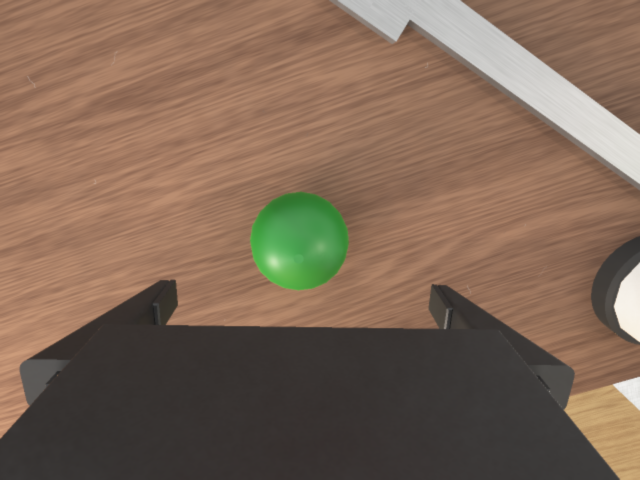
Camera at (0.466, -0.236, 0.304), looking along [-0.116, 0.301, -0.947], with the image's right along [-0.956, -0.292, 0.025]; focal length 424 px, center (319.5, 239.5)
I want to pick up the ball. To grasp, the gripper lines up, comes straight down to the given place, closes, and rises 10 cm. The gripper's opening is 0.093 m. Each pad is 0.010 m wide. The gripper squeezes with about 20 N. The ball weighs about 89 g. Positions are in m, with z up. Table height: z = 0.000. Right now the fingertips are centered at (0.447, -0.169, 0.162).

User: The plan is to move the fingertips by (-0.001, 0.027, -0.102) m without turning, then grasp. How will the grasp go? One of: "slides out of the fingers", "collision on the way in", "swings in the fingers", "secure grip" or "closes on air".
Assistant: slides out of the fingers

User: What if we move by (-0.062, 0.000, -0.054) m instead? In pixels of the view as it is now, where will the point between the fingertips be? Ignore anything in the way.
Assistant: (423, 278)

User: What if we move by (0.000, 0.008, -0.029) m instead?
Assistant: (299, 282)
